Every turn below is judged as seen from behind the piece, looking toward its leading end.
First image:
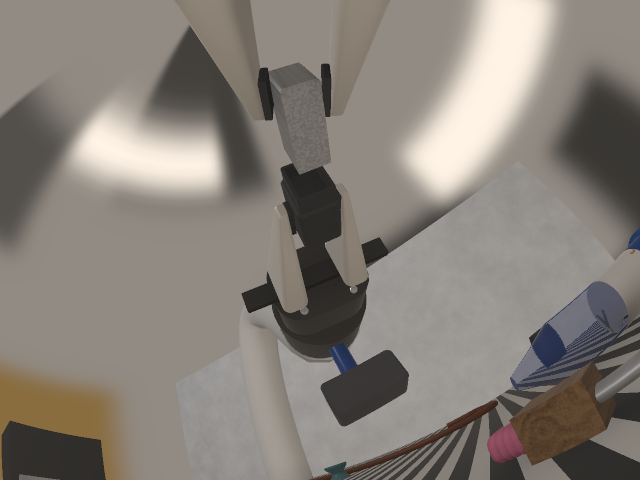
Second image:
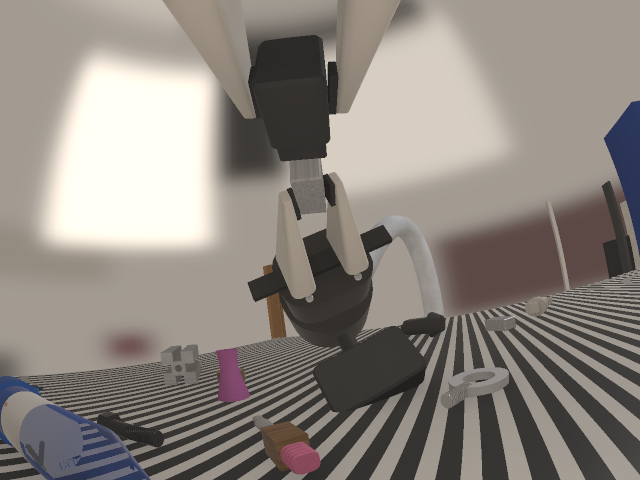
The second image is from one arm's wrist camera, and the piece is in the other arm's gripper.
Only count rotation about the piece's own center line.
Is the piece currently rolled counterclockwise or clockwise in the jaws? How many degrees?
Counterclockwise, 21 degrees
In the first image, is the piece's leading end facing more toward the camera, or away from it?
Away
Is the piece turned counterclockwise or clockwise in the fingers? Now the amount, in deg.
Counterclockwise, 21 degrees
